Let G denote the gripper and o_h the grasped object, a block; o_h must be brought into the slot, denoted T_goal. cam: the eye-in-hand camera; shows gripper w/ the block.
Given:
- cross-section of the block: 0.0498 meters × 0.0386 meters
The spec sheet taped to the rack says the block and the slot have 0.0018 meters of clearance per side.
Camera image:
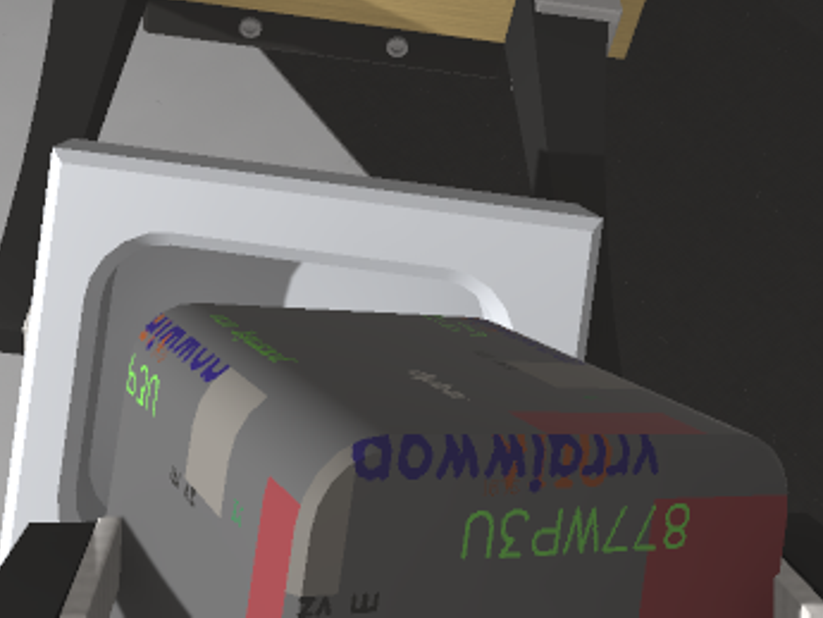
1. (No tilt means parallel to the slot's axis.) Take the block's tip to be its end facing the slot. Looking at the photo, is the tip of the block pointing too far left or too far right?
It's pointing too far left.

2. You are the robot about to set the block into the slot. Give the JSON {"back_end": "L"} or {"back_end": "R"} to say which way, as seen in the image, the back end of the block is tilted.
{"back_end": "R"}

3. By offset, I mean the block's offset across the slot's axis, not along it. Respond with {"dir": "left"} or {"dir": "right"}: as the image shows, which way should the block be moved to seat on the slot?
{"dir": "left"}

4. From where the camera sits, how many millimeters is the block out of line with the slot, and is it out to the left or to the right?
4 mm, to the right

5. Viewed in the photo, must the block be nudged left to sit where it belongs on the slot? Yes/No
Yes

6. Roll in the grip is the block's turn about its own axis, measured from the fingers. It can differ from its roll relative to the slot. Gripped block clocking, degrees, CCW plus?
-9.3°

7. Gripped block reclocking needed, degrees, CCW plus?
+9.3°

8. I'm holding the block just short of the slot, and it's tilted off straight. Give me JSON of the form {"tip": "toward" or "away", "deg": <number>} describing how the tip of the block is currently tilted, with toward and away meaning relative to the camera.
{"tip": "toward", "deg": 2.6}
